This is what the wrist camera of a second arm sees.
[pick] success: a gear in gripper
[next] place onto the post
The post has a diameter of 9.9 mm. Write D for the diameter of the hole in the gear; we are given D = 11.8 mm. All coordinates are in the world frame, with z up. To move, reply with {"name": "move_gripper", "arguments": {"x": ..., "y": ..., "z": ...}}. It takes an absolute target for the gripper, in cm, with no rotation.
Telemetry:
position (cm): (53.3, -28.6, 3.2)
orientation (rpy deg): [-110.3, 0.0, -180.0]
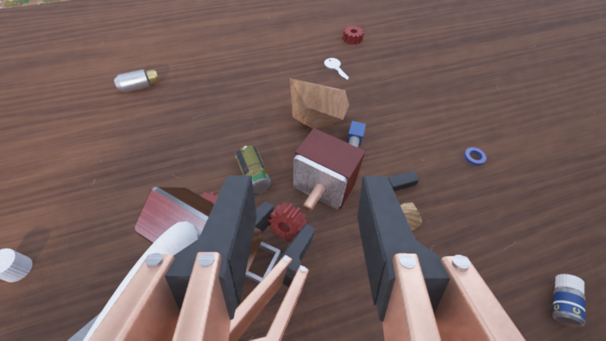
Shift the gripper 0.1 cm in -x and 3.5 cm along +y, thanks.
{"name": "move_gripper", "arguments": {"x": 53.2, "y": -25.1, "z": 3.2}}
